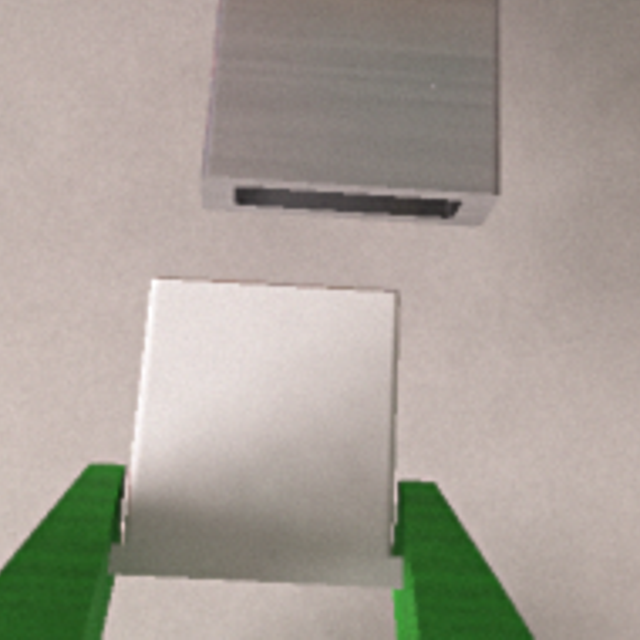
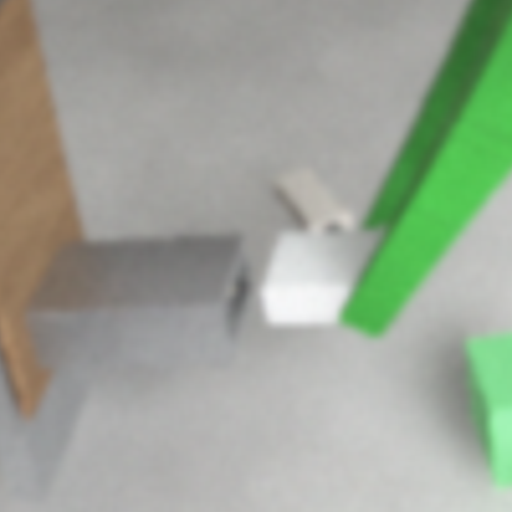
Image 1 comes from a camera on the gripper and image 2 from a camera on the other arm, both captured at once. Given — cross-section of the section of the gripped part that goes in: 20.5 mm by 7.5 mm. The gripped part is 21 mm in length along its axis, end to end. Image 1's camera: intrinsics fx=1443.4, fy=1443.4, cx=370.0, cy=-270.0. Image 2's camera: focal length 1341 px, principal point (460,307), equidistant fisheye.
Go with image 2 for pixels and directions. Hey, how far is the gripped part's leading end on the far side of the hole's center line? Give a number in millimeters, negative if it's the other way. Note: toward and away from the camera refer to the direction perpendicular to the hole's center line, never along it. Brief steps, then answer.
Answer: Image 2: leading end at (273,277), hole at (238,297)
Image 1: leading end at (276,289), hole at (346,202)
Let g be the gap along the axis, d the offset away from image 2's camera, and s the offset downward in image 2
s ≈ -3.6 mm
In image 2 it looks 6.8 mm out along the axis: 0.97 g + 0.23 d = 6.8
In image 1 it looks -5.6 mm across the axis (right is positive): 0.81 d - 0.58 s = -5.6
Solving: g = 9.3 mm, d = -9.5 mm
Answer: -9.5
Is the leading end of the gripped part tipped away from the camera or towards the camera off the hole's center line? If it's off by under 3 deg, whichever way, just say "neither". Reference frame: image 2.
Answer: neither
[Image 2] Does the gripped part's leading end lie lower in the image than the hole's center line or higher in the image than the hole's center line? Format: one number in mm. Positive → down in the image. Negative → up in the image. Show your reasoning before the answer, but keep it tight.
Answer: Leading end at (273,277), hole at (238,297)
Gap along the axis ≈ 9.2 mm
Pushed straight in, it lands at (226,279)
Its miss has a component of 18.6 px up in the image
Scale that way ≈ 5.21 px/mm
Offset = 18.6 / 5.21 = 3.6 mm
Answer: -3.6
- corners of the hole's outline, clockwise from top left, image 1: (233,185), (463,200), (452,218), (234,204)
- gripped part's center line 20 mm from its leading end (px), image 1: (256,562)
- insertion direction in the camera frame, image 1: [0.04, -0.86, 0.51]
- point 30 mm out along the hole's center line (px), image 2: (390,292)
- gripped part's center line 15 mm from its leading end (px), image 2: (352,274)
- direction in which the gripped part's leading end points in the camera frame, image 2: [-1.00, 0.03, 0.06]
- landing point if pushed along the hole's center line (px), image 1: (284,178)
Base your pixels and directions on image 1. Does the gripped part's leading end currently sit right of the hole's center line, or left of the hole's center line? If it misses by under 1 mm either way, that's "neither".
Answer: left
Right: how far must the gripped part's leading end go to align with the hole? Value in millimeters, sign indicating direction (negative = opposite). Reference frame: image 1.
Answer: 5.7
